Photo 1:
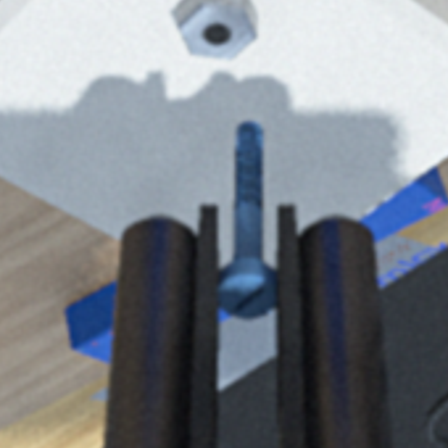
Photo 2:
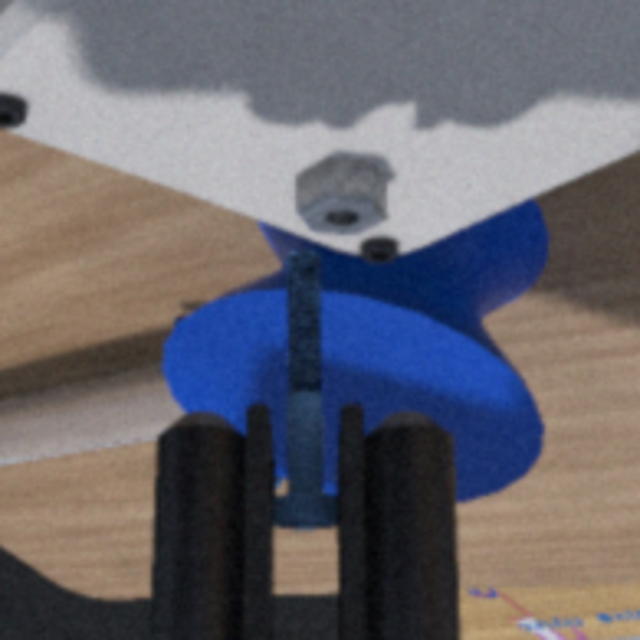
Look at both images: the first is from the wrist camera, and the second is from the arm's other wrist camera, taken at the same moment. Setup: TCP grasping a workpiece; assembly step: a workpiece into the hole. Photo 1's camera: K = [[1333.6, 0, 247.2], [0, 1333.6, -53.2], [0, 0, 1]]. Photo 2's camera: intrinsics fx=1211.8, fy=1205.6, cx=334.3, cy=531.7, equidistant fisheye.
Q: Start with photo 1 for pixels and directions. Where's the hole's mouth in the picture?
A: [216, 34]
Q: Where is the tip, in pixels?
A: [249, 130]
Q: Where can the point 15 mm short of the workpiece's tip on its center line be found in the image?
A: [248, 232]
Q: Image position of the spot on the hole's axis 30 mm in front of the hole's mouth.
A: [209, 260]
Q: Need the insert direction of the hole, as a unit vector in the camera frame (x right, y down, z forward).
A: [0.00, -0.61, 0.79]
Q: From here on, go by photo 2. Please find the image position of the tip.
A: [304, 255]
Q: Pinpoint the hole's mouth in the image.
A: [342, 217]
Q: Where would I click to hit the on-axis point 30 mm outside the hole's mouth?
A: [345, 528]
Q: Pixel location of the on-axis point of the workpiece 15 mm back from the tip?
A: [305, 424]
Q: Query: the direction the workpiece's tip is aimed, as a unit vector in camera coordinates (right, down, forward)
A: [-0.01, -0.99, 0.12]
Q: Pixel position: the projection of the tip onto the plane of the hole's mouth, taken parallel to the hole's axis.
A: [304, 182]
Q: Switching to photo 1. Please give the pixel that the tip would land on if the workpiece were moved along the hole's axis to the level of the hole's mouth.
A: [249, 81]
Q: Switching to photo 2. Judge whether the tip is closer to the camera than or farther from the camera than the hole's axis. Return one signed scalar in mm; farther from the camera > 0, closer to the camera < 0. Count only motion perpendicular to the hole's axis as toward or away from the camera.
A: -6.9
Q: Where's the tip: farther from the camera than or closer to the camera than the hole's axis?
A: closer
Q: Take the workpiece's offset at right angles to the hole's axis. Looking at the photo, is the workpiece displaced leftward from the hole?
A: Yes
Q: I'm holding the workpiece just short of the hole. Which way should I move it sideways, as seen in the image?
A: Right.
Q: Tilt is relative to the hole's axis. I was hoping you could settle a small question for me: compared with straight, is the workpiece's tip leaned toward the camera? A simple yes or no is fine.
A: Yes
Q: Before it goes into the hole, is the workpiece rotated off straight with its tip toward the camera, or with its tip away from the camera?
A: It's rotated with its tip toward the camera.
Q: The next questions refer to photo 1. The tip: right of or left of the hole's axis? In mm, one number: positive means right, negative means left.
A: 3.6
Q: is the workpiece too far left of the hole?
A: no
